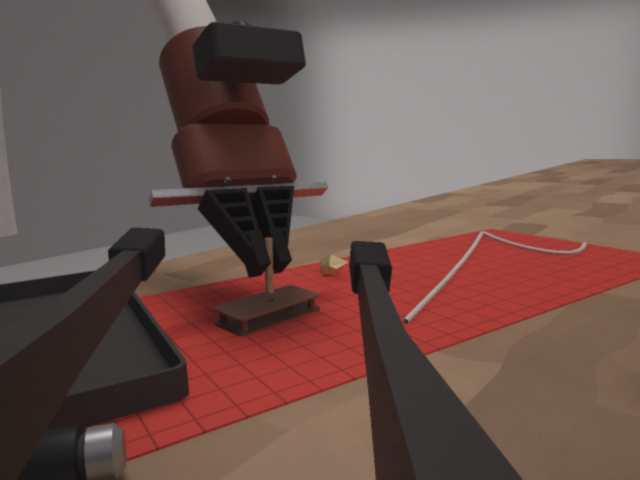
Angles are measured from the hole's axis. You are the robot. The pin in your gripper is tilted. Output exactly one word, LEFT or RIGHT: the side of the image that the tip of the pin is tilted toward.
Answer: LEFT

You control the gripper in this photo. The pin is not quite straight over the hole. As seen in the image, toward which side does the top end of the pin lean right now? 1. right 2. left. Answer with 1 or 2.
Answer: 1

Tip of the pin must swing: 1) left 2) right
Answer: 2
